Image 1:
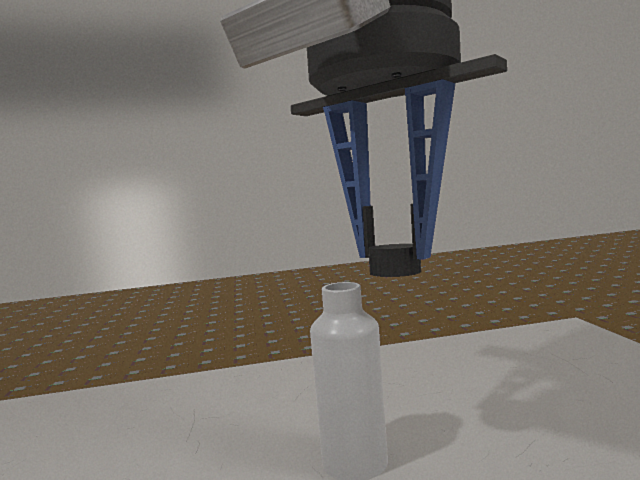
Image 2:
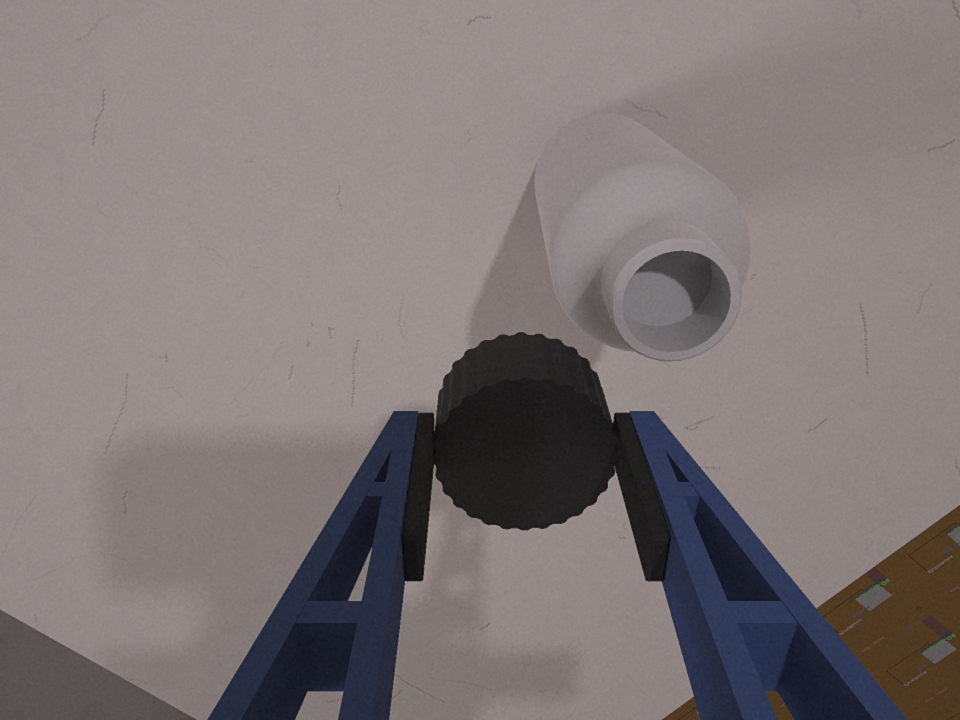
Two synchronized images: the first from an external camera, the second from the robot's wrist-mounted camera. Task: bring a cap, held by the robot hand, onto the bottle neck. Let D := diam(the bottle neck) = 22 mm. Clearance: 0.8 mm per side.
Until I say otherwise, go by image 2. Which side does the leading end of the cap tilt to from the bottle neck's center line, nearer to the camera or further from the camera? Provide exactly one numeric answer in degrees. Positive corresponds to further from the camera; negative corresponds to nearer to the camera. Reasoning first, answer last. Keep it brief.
If it were straight, the cap would be seen about 28° from end-on
It's seen about 32° from end-on
Its rear end leans 32 - 28 = 4° further from the camera, so its leading end points nearer to the camera
=> -4
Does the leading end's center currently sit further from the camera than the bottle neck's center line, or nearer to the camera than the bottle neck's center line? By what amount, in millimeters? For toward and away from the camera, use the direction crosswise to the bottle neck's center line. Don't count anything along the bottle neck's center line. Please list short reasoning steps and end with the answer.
Image 2: leading end at (520, 407), bottle neck at (676, 302)
Image 1: leading end at (395, 272), bottle neck at (341, 286)
Let g be the gap along the axis, d the offset away from image 2's camera, and s the offset to the right in image 2
s ≈ -29.8 mm
In image 2 it looks 1.6 mm out along the axis: 0.4 g + 0.88 d + 0.27 s = 1.6
In image 1 it looks 5.2 mm out along the axis: 0.97 g + 0.22 d + 0.08 s = 5.2
Solving: g = 5.9 mm, d = 8.3 mm
=> 8.3 mm further
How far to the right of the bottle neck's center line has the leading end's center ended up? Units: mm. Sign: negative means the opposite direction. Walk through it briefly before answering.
Leading end at (520, 407), bottle neck at (676, 302)
Gap along the axis ≈ 6.0 mm
Pushed straight on, it lands at (519, 391)
Its miss has a component of 174.5 px to the left
Scale that way ≈ 5.85 px/mm
Offset = 174.5 / 5.85 = 29.8 mm
=> -29.8
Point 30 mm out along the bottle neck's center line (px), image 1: (336, 234)
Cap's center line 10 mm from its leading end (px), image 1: (394, 255)
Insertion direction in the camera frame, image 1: [0.08, 0.99, 0.14]
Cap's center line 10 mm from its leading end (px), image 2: (523, 440)
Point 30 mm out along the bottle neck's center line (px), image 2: (725, 381)
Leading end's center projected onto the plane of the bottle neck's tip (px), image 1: (396, 283)
